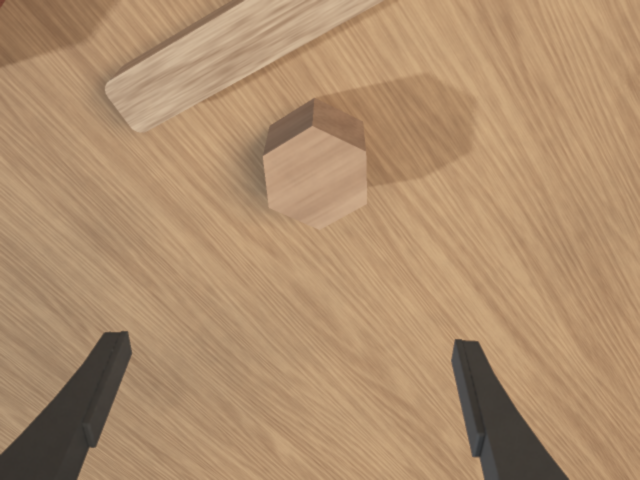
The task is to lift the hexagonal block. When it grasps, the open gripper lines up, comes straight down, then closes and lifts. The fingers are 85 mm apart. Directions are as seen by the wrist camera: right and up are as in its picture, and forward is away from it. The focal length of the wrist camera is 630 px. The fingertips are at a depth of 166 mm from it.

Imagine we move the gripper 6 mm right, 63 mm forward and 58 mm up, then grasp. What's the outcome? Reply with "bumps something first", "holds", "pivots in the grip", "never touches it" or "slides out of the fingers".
holds

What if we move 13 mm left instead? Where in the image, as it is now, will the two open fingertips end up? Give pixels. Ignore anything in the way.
[80, 341] and [402, 349]

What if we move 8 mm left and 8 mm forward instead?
[110, 336] and [417, 344]

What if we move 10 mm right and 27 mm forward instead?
[189, 327] and [466, 333]
